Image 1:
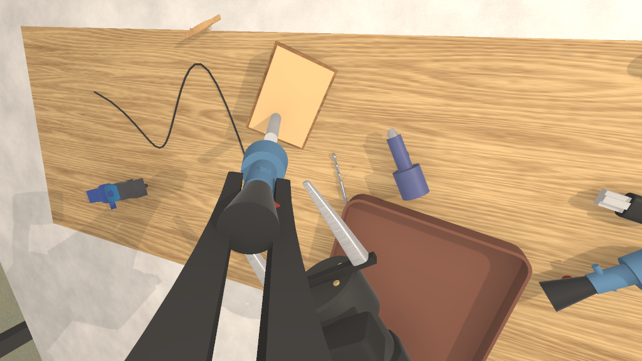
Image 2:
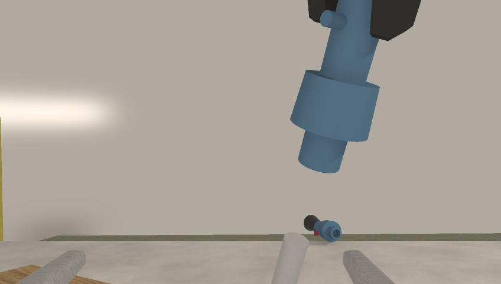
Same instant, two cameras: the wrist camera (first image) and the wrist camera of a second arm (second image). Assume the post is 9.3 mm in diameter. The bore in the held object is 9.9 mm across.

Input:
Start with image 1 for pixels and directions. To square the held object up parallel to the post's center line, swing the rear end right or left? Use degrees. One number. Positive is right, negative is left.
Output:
0
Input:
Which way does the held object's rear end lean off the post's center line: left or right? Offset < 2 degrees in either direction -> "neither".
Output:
neither
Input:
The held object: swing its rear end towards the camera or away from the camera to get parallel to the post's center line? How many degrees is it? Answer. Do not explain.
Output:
0 degrees
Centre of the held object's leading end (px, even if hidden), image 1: (267, 153)
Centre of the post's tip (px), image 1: (270, 139)
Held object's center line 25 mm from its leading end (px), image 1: (263, 169)
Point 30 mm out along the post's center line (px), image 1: (267, 153)
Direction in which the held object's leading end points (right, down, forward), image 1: [-0.08, -0.42, 0.91]
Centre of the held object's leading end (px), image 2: (318, 164)
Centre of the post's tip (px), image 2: (296, 239)
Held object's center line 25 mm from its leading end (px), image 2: (338, 91)
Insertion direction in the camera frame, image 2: [-0.20, 0.93, 0.31]
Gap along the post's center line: 30.0 mm
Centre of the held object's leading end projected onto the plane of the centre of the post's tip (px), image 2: (296, 240)
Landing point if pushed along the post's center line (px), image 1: (271, 139)
